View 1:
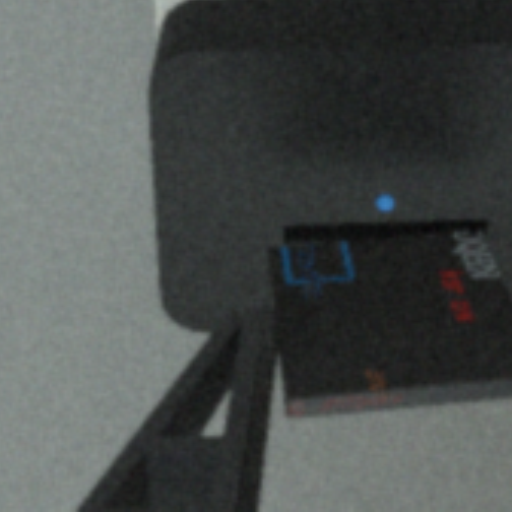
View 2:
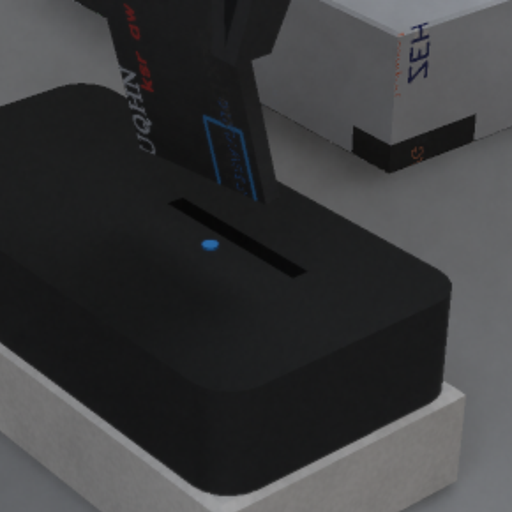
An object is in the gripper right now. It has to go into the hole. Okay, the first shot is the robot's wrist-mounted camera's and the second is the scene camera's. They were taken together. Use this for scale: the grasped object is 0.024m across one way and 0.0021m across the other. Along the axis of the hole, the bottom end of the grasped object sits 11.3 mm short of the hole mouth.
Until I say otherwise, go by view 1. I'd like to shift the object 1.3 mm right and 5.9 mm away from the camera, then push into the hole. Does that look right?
No. Swing the object's rear end 6° left and 11° away from the camera, pivoting on its leading end. Then make that move, and guide it straight in.
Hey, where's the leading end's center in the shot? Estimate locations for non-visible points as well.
(375, 247)
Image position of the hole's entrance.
(385, 230)
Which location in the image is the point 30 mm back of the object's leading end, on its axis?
(414, 386)
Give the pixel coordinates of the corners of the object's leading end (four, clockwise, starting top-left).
(267, 246), (480, 230), (480, 247), (267, 264)
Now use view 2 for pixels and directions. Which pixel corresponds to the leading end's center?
(207, 172)
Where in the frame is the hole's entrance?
(235, 236)
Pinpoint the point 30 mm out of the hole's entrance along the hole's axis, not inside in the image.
(238, 5)
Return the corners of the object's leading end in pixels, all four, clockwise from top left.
(140, 149), (153, 141), (280, 198), (266, 206)
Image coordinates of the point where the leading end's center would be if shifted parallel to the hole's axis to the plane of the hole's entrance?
(207, 256)
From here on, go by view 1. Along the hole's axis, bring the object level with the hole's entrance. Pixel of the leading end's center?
(371, 189)
